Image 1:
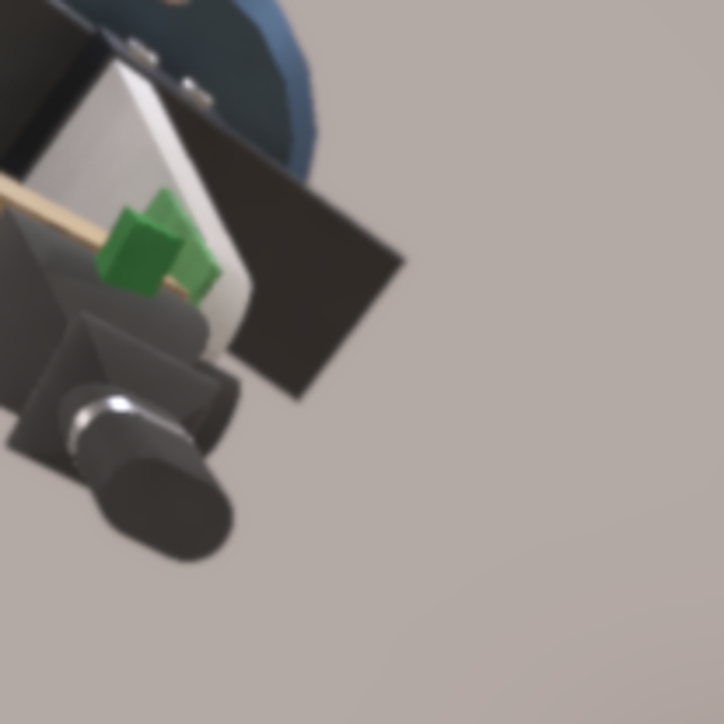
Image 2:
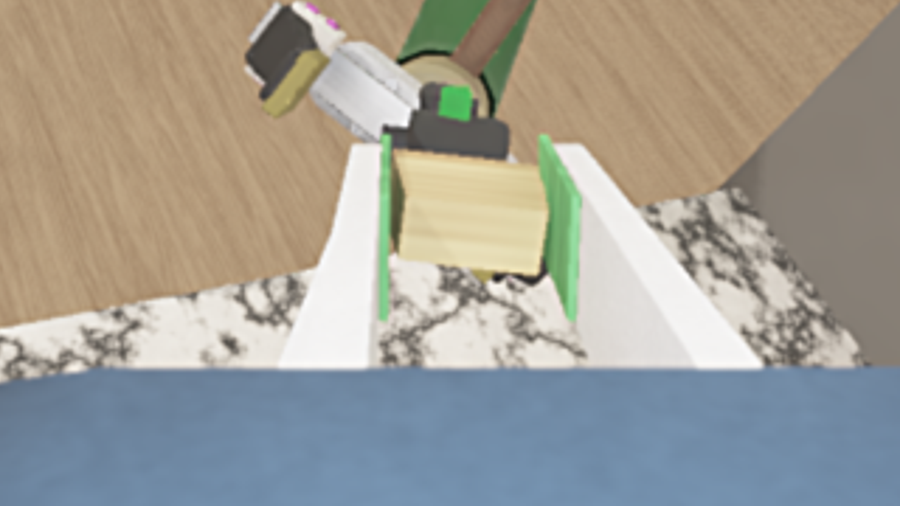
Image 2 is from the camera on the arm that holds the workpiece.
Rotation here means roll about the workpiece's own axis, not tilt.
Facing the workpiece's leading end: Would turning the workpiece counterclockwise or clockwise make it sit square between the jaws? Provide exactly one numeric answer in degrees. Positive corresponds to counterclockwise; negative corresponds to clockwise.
-7
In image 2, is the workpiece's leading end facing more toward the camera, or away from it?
away
